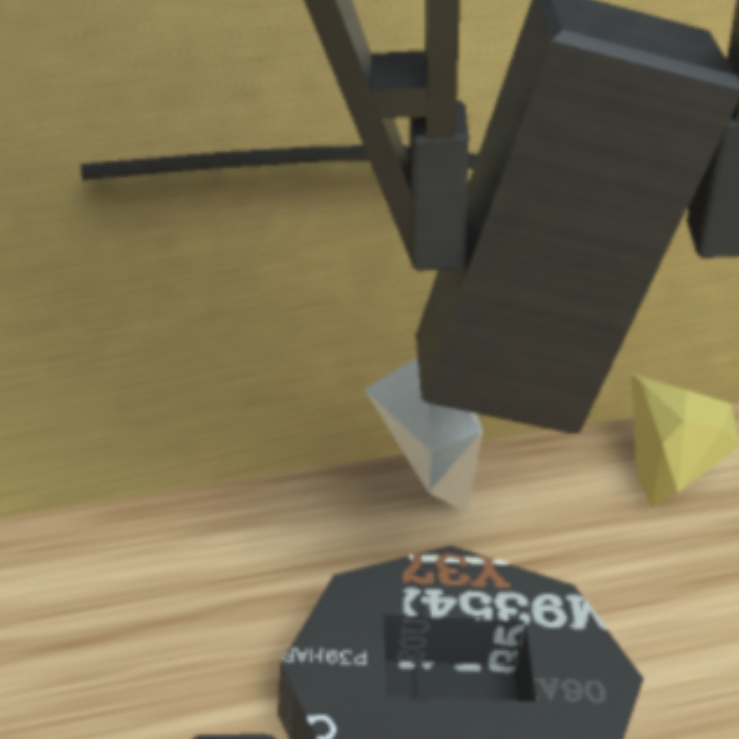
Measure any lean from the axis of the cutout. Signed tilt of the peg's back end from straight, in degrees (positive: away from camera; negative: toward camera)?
+6°

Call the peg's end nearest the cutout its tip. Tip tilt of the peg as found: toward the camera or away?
As found, the tip is tilted 6° toward the camera.

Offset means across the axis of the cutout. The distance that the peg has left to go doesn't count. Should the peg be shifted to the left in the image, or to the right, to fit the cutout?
It should be shifted to the right.

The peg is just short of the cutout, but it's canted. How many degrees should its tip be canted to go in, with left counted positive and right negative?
-10°

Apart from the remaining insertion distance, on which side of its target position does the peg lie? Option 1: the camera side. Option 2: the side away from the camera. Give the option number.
2
